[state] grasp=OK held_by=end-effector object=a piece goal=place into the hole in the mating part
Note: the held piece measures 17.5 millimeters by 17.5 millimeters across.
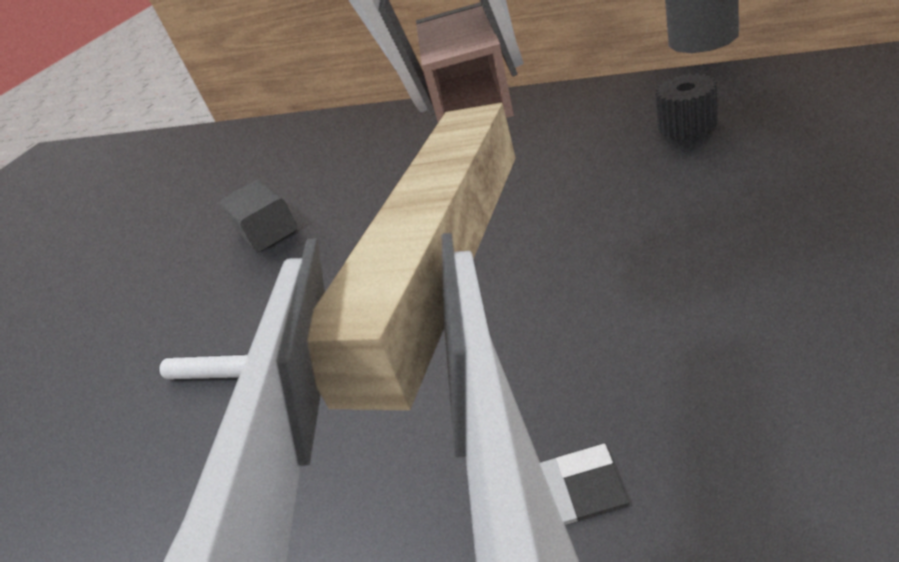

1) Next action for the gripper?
Tilt the piece's rear end 19° right and 7° away from the camera, pivoting on its tip. Roll it 3° clockwise, as seen from its rear end. Move the piece 3 mm toward the camera. Then push it straight in.

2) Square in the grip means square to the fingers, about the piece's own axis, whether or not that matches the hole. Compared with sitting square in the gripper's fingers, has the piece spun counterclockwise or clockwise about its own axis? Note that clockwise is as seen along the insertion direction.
counterclockwise
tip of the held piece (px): (480, 135)
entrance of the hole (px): (469, 91)
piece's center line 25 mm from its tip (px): (459, 175)
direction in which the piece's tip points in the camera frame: [0.27, -0.60, 0.76]
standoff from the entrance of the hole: 25 mm
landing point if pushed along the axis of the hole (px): (471, 99)
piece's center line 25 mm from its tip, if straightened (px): (492, 178)
